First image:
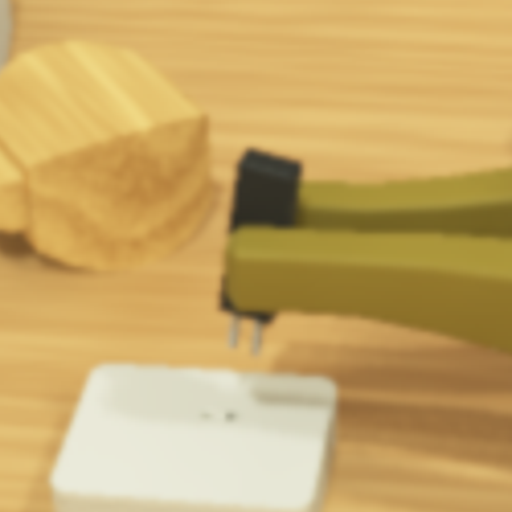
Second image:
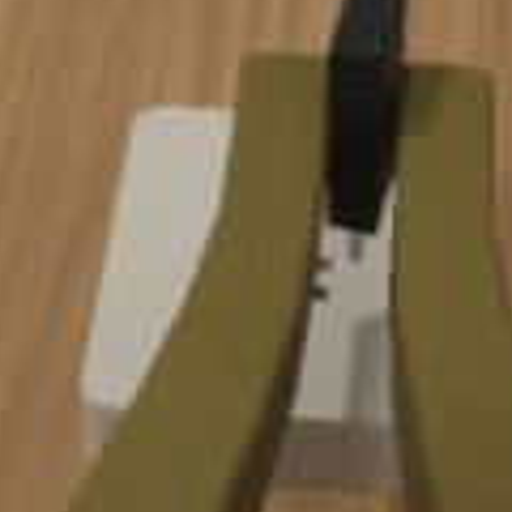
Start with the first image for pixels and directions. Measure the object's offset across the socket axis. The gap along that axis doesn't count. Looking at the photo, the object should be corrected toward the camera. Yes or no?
Yes
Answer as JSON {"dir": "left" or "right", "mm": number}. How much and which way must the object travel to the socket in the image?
{"dir": "left", "mm": 4.0}
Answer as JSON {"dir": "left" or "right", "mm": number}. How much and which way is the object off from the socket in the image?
{"dir": "right", "mm": 4.0}
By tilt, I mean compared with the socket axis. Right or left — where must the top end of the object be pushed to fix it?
It must be pushed to the left.
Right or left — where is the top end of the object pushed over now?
It is pushed over to the right.
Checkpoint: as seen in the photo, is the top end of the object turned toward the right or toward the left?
right
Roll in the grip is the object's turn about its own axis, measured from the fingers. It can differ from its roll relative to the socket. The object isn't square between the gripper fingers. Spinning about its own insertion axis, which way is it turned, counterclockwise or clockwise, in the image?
clockwise
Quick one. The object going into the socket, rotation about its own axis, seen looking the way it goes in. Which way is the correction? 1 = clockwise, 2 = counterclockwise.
2
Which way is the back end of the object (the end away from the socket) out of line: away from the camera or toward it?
Toward it
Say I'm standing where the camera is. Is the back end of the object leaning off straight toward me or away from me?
Toward
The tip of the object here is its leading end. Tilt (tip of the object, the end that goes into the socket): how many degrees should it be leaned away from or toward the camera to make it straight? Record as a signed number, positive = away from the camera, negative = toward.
-3°
